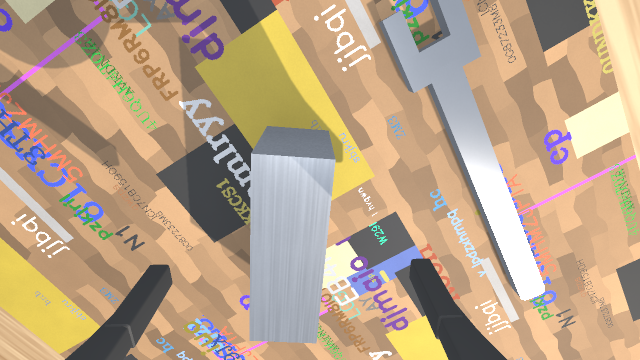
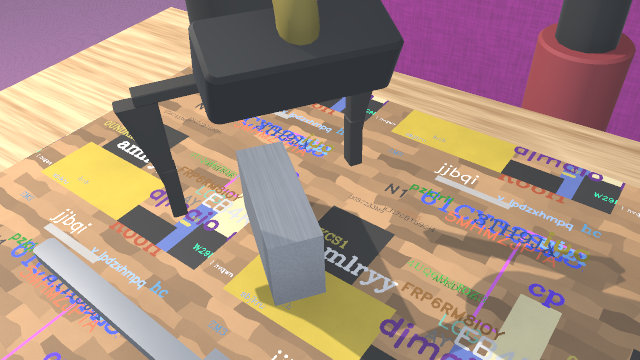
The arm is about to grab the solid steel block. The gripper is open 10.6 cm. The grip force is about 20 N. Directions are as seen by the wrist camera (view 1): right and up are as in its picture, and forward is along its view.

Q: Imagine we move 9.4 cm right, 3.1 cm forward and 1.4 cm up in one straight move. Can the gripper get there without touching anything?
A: No.

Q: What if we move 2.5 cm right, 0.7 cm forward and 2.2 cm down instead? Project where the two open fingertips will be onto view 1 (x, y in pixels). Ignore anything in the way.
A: (232, 318) and (460, 312)

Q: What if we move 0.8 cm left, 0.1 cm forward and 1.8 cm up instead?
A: (154, 232) and (390, 228)

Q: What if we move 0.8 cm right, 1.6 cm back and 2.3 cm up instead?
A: (175, 226) and (440, 221)
